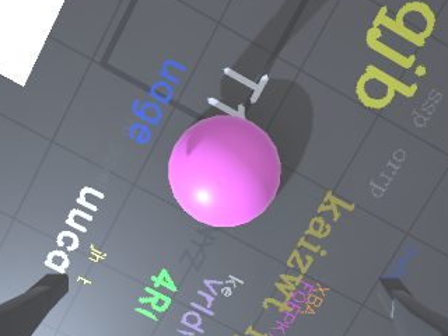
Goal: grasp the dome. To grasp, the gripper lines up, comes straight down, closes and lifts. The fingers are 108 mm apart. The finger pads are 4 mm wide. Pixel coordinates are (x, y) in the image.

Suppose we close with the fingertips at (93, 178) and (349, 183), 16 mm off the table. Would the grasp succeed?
No
